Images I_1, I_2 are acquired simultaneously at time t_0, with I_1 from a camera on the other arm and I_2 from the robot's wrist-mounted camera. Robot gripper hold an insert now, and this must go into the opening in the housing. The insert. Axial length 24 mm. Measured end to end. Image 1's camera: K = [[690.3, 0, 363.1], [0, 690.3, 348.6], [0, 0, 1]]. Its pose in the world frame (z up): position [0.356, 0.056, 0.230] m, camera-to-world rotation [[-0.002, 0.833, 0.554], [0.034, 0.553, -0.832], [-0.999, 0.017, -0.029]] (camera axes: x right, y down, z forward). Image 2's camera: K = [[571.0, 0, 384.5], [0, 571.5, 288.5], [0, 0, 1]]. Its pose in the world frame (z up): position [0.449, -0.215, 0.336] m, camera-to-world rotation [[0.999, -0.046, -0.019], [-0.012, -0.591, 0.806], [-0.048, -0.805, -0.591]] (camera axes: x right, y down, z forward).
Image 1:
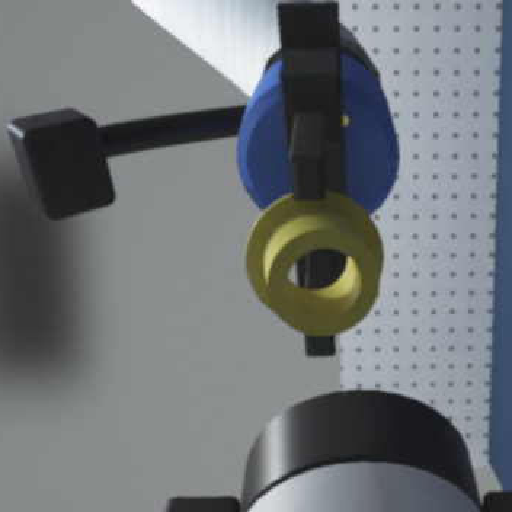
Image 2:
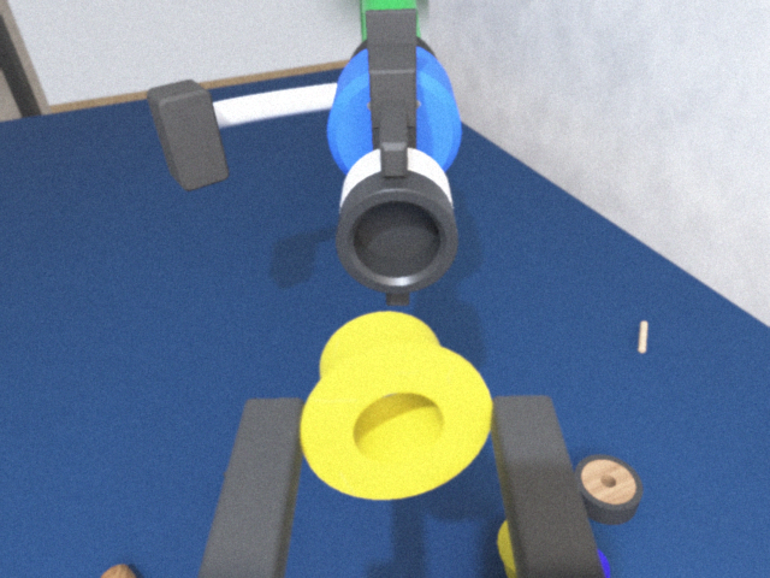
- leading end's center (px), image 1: x=324, y=284
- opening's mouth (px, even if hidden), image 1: x=358, y=476
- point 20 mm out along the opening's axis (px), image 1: x=355, y=410
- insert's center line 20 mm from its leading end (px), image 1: x=316, y=262
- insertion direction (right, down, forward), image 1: [0.04, 0.57, -0.82]
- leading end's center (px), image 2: x=381, y=365
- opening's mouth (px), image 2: x=396, y=245
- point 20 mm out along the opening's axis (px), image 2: x=397, y=277
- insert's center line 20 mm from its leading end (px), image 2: x=395, y=417
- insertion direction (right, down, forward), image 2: [0.01, -0.59, 0.81]
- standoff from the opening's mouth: 68.6 mm
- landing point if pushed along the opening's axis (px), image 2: x=383, y=228
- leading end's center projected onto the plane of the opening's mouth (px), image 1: x=322, y=461

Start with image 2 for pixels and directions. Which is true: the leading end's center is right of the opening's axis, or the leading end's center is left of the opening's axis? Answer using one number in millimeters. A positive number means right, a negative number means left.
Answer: -4.5

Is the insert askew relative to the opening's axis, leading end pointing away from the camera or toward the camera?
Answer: away

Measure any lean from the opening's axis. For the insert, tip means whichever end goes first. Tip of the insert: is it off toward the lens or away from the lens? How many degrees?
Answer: Away from the lens, 7.8°

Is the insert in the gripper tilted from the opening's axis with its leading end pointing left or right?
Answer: left

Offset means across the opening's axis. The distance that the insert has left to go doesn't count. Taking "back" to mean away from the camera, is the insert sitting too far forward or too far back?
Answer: too far forward

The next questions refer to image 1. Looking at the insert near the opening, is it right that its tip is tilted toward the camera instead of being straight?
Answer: Yes

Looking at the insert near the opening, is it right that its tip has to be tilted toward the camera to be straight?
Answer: No
